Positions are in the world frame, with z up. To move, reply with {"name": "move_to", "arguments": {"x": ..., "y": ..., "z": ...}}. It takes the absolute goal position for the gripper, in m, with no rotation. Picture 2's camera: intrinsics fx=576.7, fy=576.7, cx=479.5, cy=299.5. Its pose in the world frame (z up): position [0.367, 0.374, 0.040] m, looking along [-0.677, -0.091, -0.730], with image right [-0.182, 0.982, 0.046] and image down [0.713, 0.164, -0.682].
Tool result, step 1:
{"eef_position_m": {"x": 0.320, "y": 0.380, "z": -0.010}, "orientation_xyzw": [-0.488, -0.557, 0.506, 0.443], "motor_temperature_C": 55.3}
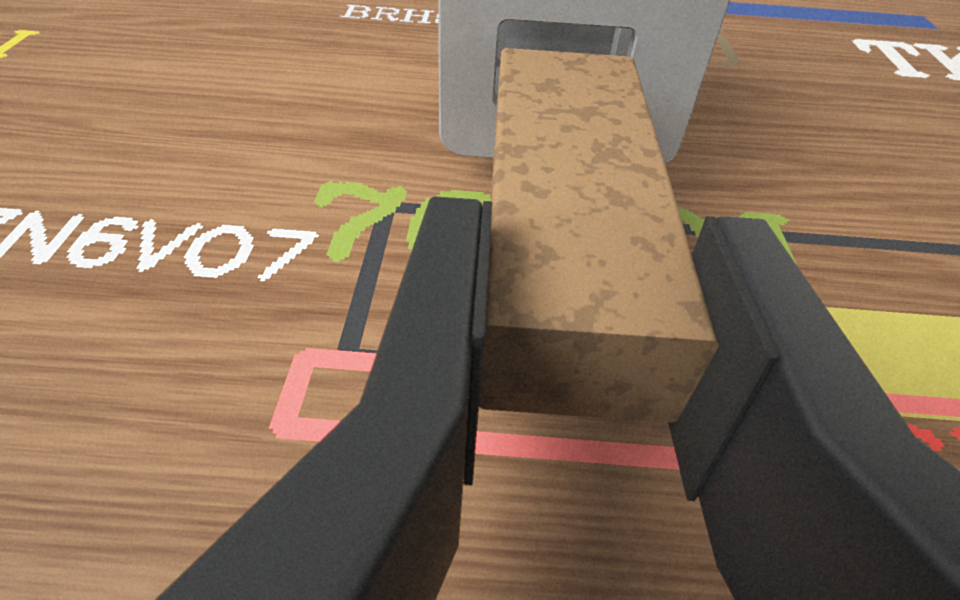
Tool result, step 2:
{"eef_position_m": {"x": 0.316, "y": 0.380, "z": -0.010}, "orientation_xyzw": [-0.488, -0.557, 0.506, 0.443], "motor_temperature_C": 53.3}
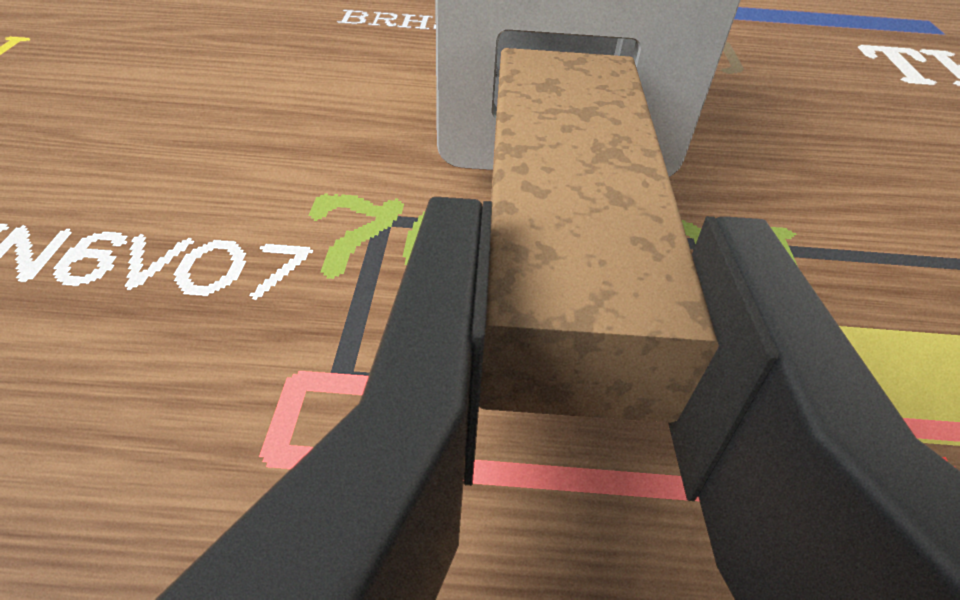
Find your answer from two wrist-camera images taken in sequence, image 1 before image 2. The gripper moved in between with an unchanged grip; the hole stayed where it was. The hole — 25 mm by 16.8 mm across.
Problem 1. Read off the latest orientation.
[-0.488, -0.557, 0.506, 0.443]
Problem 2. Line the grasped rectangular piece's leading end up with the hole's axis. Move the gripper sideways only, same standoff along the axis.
{"name": "move_to", "arguments": {"x": 0.316, "y": 0.380, "z": -0.009}}
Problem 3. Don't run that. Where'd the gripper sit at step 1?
{"x": 0.320, "y": 0.380, "z": -0.010}
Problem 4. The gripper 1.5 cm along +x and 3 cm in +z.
{"name": "move_to", "arguments": {"x": 0.331, "y": 0.380, "z": 0.020}}
